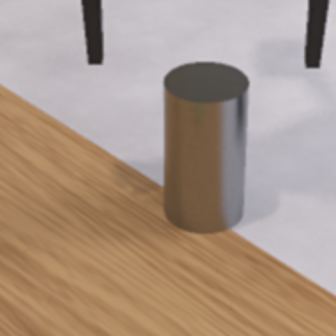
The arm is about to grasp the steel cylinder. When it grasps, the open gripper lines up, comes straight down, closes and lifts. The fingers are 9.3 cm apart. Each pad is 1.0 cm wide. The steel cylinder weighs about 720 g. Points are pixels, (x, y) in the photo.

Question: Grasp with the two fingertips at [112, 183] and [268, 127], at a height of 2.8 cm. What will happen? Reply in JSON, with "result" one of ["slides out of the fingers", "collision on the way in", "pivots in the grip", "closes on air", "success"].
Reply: {"result": "success"}
